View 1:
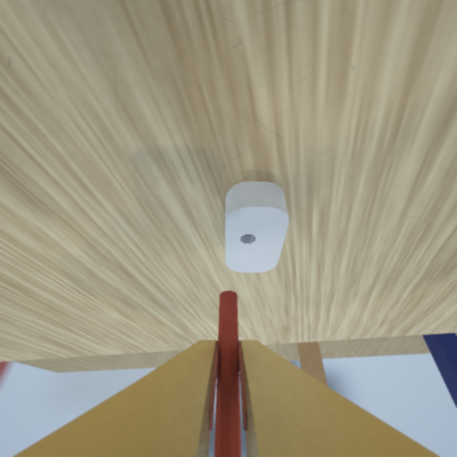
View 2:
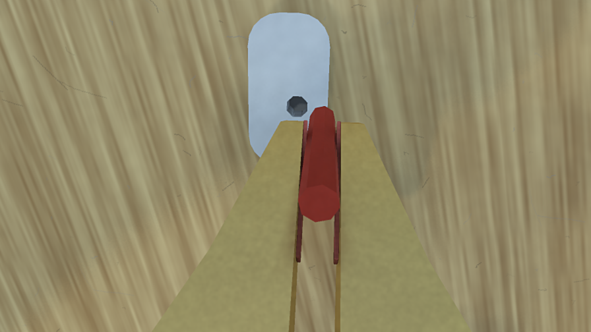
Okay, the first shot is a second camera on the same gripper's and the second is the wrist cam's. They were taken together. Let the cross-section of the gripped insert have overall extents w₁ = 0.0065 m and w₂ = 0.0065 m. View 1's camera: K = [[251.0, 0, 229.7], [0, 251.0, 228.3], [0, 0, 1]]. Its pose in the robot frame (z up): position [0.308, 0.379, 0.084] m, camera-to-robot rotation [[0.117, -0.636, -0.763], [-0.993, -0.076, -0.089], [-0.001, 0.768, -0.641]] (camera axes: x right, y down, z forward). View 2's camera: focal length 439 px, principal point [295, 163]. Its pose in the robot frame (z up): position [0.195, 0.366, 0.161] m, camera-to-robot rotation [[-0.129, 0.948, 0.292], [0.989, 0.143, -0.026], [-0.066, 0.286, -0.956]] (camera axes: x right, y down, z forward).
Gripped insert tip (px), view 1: [228, 295]
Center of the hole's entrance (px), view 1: [248, 239]
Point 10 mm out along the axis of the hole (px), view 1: [249, 257]
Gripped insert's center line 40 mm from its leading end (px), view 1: [228, 426]
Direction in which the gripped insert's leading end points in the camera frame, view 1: [0.00, -0.71, 0.70]
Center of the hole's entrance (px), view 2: [297, 106]
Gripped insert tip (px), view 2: [322, 118]
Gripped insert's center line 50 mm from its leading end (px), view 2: [319, 198]
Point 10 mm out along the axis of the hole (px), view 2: [295, 111]
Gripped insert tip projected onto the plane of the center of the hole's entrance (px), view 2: [323, 103]
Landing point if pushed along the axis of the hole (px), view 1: [228, 240]
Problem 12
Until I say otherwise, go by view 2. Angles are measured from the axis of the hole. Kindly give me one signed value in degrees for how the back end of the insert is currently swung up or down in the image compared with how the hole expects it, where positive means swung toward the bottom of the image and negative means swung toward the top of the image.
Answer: +5°
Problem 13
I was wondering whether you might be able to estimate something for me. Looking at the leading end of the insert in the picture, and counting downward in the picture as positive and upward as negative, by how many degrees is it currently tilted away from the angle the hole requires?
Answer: -5°
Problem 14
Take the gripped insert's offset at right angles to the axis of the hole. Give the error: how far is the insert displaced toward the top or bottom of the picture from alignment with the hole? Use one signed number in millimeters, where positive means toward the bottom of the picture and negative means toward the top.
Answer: -1.2 mm
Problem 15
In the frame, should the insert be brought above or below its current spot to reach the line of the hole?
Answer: Below
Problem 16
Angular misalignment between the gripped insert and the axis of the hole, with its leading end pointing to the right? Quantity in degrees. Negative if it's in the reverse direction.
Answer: 0
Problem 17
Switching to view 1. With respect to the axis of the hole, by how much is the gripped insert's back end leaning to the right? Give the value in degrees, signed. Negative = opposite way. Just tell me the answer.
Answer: 0
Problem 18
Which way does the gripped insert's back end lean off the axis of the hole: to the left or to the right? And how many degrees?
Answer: 0°
